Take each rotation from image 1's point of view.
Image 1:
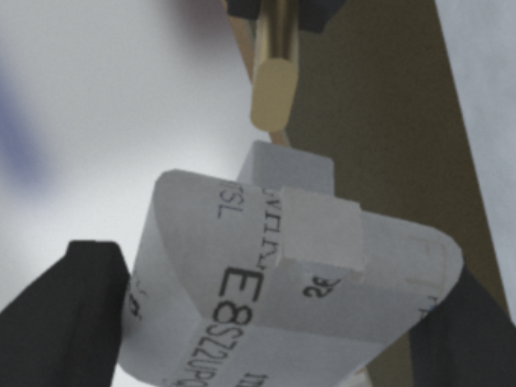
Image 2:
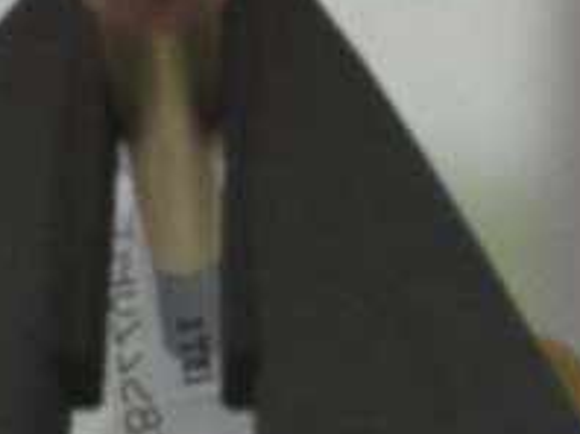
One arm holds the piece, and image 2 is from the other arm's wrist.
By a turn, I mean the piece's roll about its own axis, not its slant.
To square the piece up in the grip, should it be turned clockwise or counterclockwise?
Counterclockwise
